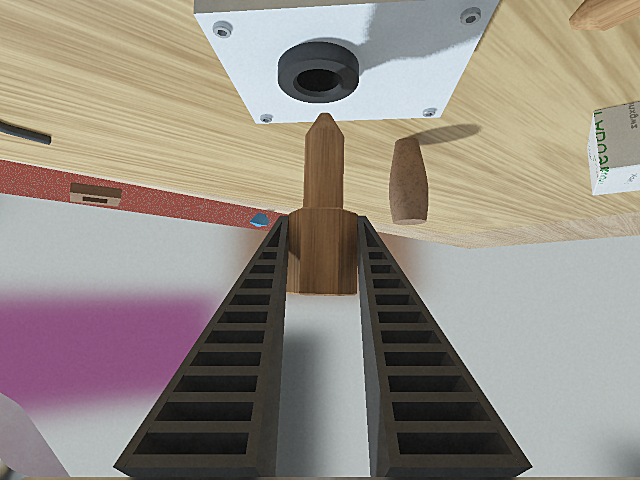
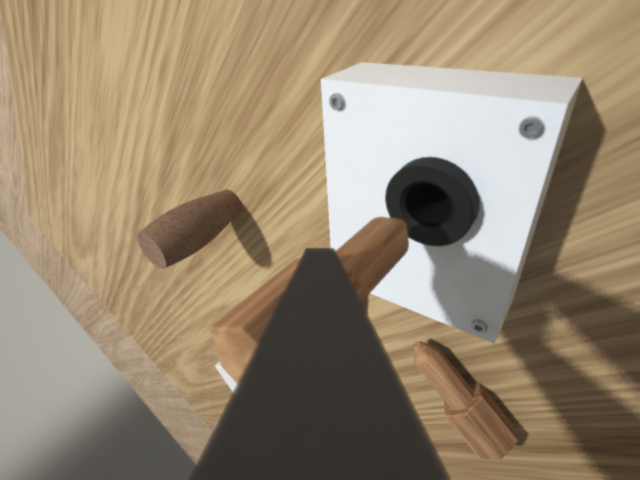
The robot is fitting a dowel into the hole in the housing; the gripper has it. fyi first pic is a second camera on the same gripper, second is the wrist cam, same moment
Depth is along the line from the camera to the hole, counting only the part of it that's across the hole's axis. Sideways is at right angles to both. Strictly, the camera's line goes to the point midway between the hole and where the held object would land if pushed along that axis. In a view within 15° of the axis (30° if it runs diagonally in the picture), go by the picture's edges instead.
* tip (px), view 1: (325, 114)
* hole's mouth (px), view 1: (318, 83)
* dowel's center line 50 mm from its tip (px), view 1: (321, 274)
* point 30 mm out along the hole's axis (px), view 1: (318, 177)
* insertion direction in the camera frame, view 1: [0.00, -0.99, 0.15]
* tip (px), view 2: (400, 225)
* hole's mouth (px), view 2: (425, 207)
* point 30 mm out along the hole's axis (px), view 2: (372, 268)
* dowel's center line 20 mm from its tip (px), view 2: (360, 264)
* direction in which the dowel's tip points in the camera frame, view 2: [0.60, -0.48, 0.64]
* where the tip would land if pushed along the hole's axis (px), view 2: (413, 210)
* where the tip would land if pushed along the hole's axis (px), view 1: (325, 89)

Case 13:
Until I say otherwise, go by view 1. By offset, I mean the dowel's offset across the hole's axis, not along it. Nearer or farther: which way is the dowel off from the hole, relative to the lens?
Farther

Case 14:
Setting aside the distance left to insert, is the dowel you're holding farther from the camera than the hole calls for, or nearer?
Farther

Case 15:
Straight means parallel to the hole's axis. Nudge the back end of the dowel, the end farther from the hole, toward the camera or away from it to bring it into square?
Toward the camera

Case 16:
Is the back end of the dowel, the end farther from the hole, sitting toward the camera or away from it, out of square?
Away from it

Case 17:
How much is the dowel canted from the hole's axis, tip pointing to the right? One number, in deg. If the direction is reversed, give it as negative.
1
